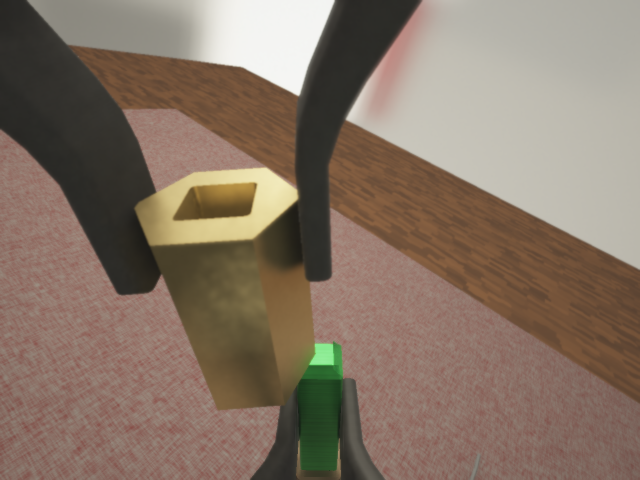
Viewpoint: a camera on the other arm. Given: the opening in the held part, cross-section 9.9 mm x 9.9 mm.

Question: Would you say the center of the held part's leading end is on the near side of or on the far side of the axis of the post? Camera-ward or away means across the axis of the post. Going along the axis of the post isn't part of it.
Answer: near side
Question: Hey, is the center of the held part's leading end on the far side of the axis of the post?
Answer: no
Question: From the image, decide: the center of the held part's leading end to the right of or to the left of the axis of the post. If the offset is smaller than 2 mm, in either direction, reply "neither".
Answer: left
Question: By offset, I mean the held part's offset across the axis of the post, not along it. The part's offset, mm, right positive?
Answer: -13 mm
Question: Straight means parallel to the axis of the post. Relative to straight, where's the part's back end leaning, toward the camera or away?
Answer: It's leaning toward the camera.
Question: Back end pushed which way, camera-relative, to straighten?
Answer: Away from the camera.
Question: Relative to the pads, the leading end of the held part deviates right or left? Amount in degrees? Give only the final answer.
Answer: 0°
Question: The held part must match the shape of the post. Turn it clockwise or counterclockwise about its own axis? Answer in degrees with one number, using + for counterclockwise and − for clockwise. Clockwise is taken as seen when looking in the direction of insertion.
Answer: -4
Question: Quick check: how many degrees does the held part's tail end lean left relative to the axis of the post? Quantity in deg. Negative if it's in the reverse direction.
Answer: 4
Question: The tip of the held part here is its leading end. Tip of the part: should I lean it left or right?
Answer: Left.
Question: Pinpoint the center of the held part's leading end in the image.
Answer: (257,359)
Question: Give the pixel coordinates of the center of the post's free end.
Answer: (320,353)
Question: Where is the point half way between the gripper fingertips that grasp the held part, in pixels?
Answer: (234,264)
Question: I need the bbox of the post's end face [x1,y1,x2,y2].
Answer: [300, 339, 339, 369]
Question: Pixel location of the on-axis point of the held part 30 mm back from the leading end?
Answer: (225,230)
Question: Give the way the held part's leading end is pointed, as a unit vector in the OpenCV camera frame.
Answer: [0.04, 0.82, 0.58]
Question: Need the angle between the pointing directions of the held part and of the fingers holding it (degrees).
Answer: 0°
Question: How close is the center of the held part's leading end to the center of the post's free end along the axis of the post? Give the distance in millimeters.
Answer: 4 mm
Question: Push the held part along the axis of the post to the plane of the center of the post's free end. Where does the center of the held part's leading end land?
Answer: (258,372)
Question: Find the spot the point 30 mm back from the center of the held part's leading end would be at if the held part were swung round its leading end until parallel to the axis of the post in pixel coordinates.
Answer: (240,221)
